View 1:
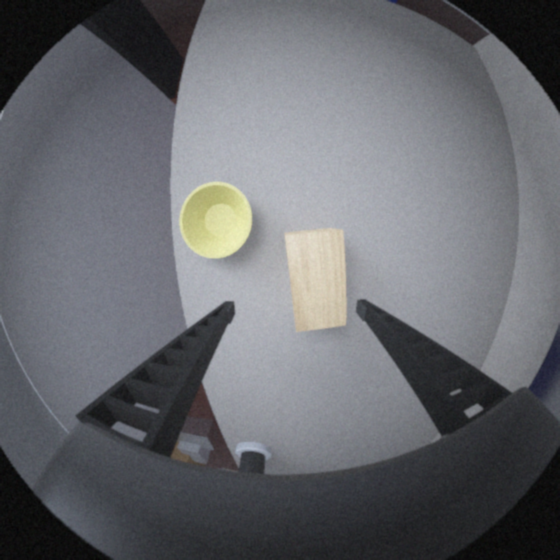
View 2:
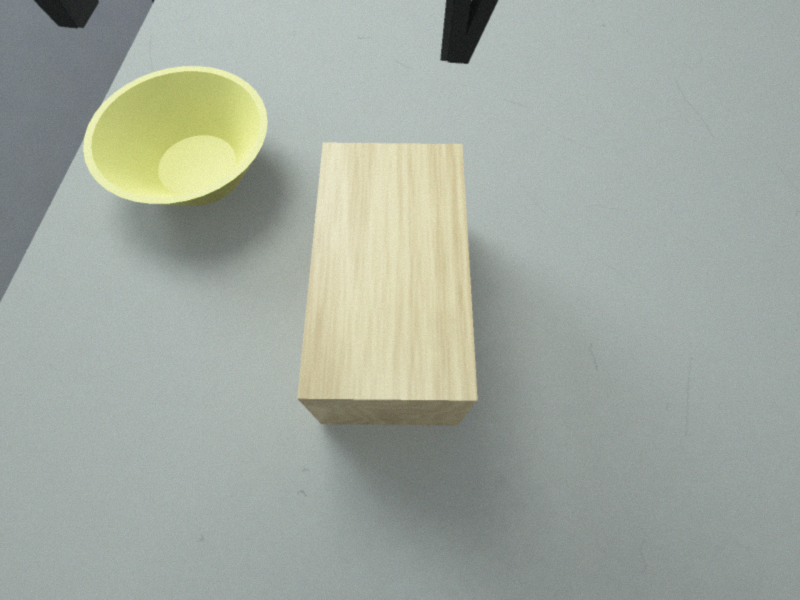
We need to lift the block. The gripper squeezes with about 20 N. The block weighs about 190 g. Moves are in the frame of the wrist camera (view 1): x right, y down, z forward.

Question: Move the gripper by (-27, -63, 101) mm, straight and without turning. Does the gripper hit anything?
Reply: Yes

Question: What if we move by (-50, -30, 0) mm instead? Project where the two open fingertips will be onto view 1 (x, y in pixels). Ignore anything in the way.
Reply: (169, 262) and (281, 259)

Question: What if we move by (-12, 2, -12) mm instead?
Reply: (211, 313) and (345, 312)

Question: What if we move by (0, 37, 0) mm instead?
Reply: (237, 361) and (352, 358)
